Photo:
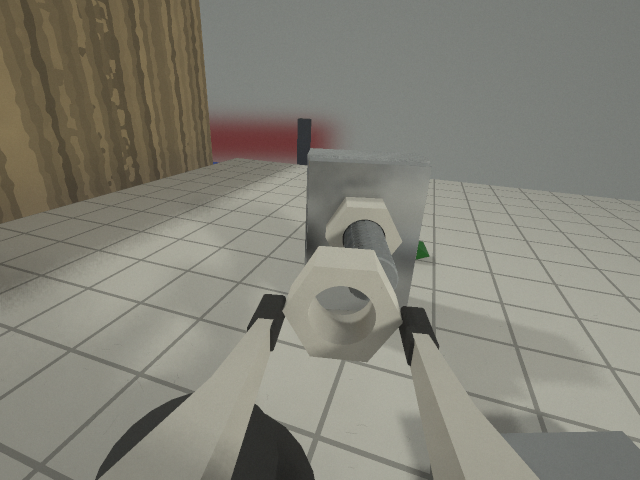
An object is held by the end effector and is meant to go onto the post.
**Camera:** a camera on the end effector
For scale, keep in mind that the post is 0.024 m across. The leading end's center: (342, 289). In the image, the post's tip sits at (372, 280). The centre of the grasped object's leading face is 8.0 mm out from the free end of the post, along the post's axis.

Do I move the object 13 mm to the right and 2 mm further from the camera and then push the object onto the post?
Not yet. Swing the object's rear end 2° to the right and 5° further from the camera, pivoting on its leading end. Then make that move, and push it straight on.
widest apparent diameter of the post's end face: 49 px
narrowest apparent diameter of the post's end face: 42 px
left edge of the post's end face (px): (348, 283)
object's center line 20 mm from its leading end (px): (341, 315)
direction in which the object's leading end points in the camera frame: [0.09, -0.32, 0.94]
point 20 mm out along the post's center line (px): (378, 307)
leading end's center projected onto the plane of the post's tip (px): (342, 279)
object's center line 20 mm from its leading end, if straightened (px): (344, 319)
